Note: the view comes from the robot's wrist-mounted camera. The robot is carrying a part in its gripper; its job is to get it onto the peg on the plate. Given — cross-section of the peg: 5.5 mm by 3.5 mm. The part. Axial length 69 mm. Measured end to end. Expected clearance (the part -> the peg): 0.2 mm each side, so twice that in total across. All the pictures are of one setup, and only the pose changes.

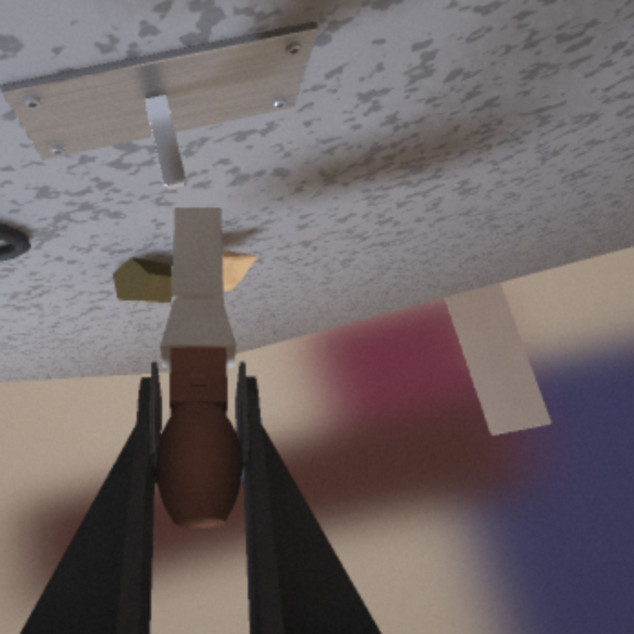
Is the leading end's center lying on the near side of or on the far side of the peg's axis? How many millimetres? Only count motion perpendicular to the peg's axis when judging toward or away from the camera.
0.2 mm to the far side
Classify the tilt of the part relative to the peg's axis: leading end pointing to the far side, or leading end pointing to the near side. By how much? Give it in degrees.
22° to the far side
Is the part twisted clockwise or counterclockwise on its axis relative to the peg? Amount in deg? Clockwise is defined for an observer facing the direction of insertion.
2° clockwise
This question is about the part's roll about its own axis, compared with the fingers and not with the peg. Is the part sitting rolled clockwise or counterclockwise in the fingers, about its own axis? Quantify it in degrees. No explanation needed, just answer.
0°

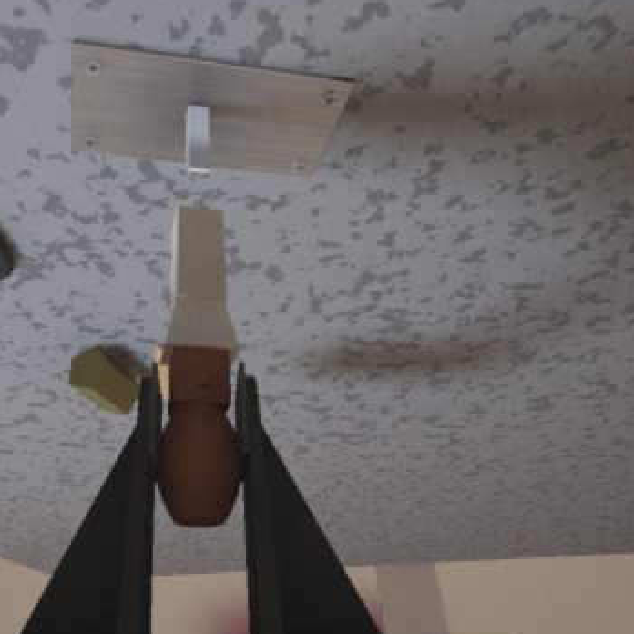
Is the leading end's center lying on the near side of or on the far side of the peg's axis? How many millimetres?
0.0 mm
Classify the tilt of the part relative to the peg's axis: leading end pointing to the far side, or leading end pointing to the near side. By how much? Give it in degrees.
0°
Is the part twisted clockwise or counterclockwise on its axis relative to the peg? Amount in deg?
0°
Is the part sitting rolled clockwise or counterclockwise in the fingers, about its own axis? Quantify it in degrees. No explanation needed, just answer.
10° clockwise

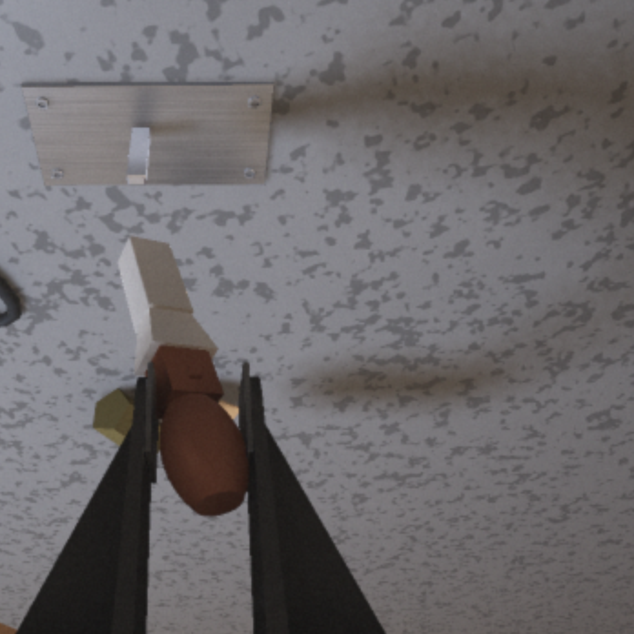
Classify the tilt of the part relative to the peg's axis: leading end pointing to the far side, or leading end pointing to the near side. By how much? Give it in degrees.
8° to the far side
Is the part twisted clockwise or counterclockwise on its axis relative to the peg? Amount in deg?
26° clockwise
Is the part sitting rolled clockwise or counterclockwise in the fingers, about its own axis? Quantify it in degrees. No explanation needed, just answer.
25° clockwise

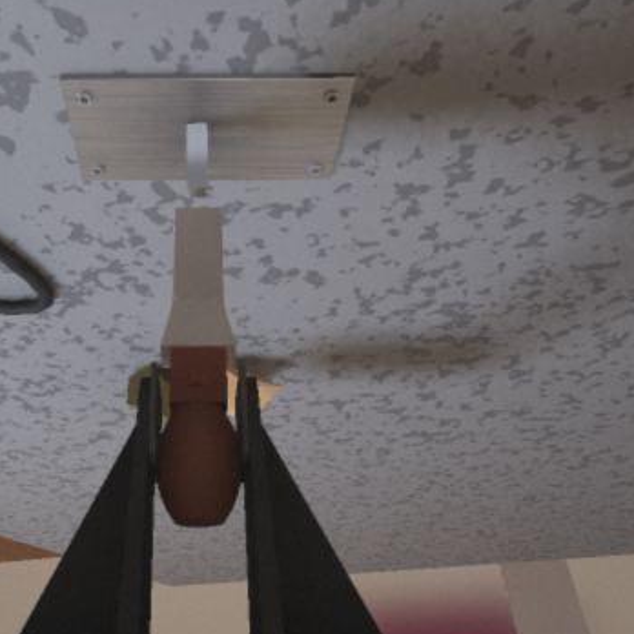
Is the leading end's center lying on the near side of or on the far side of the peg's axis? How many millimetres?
0.0 mm
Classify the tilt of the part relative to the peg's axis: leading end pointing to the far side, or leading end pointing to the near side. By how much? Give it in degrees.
0°
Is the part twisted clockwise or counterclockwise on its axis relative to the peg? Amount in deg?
0°
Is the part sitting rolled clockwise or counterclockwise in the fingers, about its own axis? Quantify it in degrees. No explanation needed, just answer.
0°

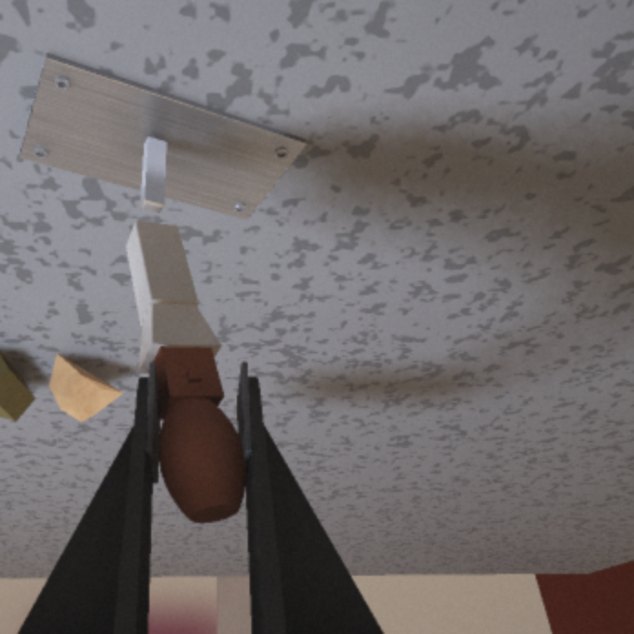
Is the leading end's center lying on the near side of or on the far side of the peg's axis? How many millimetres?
2.0 mm to the near side
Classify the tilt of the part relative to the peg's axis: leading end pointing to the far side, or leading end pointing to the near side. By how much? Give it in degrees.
8° to the far side
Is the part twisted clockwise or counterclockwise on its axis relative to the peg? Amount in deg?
3° counterclockwise
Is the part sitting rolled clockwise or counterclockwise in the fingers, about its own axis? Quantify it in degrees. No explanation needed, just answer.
20° clockwise

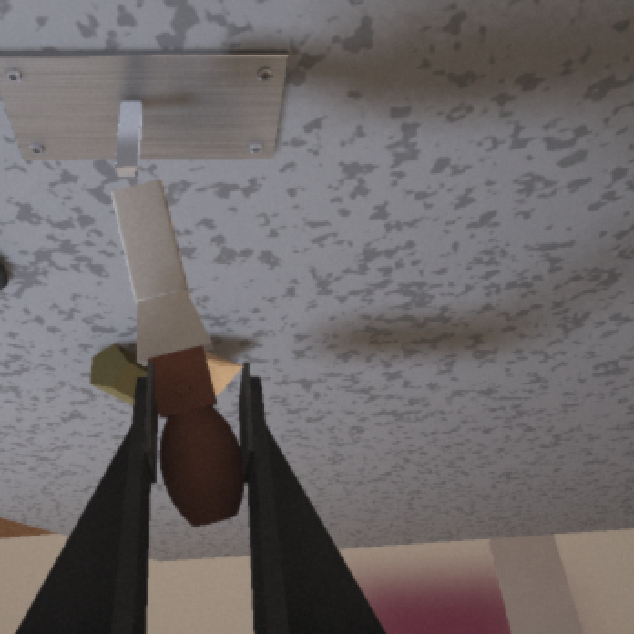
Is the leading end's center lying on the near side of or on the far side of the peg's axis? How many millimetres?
10.5 mm to the near side
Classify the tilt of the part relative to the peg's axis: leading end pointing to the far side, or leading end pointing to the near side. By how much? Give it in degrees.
16° to the near side
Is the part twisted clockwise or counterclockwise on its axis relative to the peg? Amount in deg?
5° counterclockwise
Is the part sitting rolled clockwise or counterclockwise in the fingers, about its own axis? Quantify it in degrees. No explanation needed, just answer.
3° counterclockwise

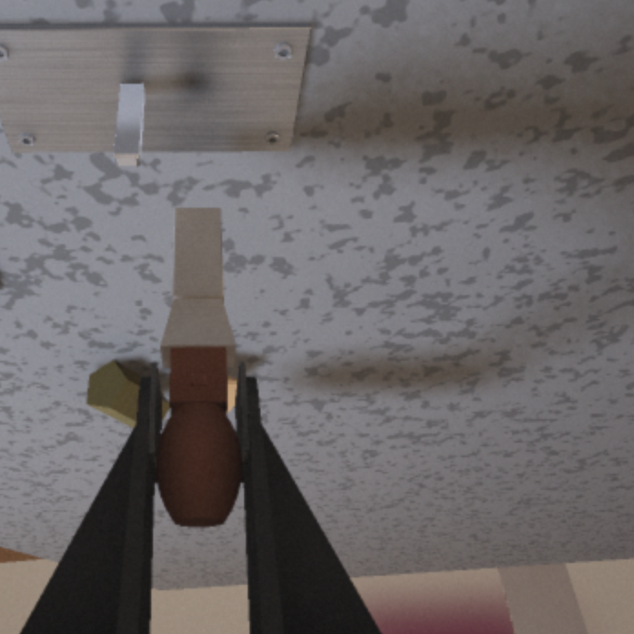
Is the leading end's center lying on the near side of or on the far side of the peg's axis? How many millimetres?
18.4 mm to the far side
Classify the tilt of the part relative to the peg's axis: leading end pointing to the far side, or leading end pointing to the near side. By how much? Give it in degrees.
0°
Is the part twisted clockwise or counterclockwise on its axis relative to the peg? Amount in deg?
0°
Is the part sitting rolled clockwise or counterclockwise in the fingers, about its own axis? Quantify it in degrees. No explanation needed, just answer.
0°
